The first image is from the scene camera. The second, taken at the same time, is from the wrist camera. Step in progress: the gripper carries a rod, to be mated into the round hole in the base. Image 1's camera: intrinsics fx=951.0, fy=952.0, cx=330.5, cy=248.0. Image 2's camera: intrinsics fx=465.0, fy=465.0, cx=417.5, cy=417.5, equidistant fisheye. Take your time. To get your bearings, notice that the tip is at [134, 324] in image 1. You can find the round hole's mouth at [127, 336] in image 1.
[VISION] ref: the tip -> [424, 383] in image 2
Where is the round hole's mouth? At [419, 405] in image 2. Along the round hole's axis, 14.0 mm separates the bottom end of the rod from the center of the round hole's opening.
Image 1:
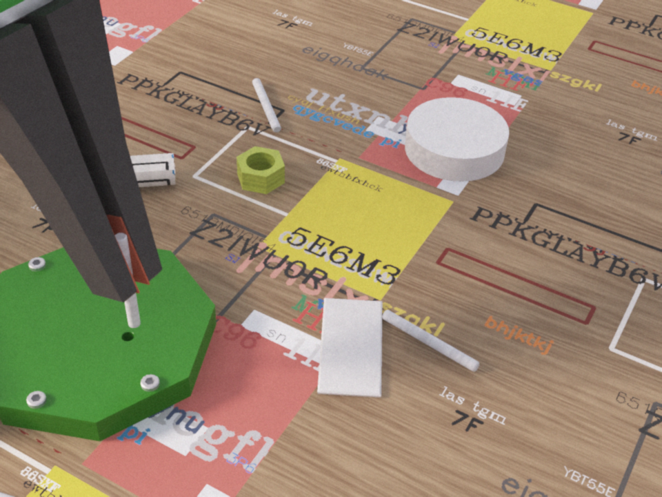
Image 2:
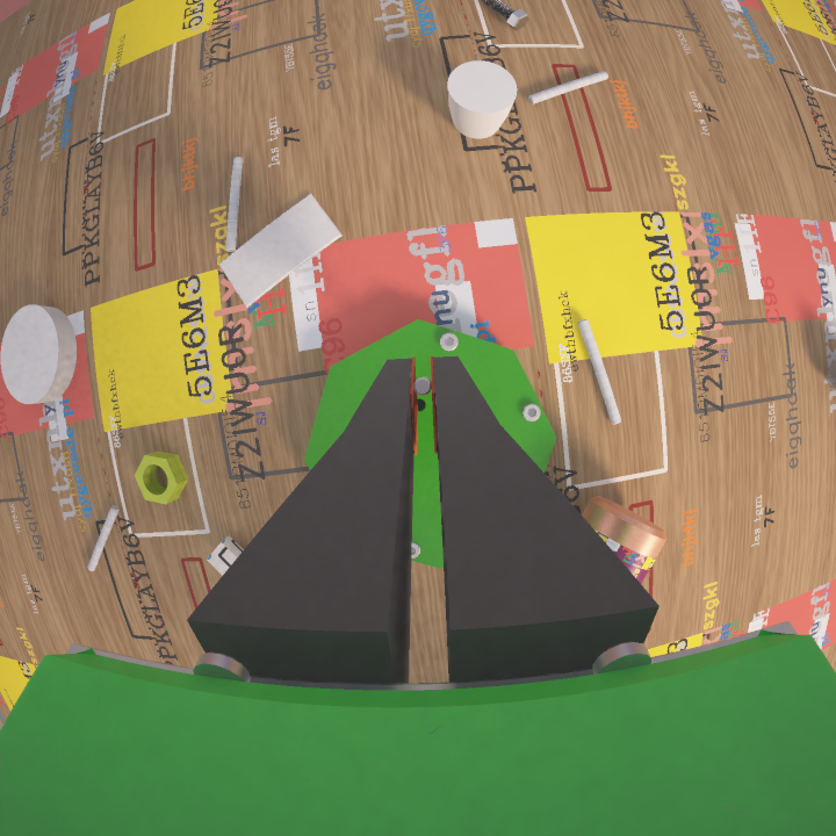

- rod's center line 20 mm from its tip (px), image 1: [128, 284]
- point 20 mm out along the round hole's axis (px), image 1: [121, 298]
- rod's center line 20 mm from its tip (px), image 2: [423, 384]
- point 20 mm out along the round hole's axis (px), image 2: [417, 409]
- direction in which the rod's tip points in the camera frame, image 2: [0.03, -0.09, 1.00]
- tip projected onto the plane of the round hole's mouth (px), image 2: [425, 382]
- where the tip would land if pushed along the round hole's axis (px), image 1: [138, 350]
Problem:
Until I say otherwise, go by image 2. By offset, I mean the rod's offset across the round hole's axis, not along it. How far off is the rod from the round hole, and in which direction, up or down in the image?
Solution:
7.8 mm up
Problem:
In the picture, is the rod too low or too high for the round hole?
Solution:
It's too high in the picture.
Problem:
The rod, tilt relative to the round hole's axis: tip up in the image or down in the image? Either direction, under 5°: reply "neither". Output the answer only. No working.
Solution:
neither
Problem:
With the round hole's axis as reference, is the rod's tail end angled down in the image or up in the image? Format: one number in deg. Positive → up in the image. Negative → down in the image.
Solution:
0
